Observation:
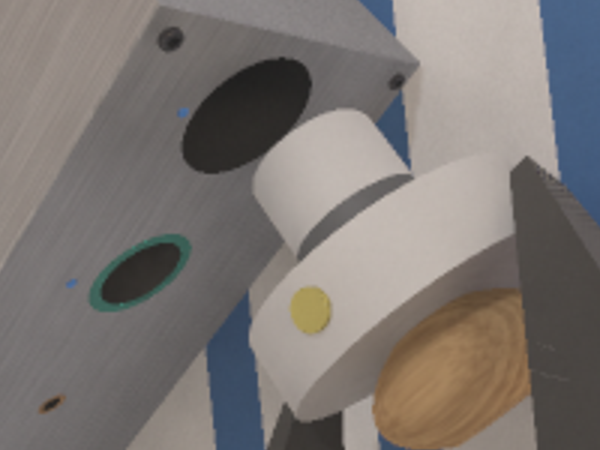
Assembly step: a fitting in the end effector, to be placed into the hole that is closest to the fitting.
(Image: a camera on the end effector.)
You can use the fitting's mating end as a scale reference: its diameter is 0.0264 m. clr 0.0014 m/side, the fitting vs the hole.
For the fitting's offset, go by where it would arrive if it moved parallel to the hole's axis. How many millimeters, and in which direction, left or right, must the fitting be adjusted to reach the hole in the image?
4.2 mm, left
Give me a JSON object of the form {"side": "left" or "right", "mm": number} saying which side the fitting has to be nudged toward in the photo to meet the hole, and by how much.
{"side": "left", "mm": 4.2}
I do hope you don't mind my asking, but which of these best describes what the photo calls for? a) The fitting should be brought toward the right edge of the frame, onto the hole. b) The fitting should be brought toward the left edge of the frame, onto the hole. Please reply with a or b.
b
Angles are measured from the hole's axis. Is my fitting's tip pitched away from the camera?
No.
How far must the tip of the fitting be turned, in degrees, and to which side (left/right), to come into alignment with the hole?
5 degrees, left
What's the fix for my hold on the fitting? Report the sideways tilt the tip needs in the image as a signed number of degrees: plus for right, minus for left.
-5°
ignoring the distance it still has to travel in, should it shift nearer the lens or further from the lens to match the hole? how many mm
nearer the lens, 4.6 mm
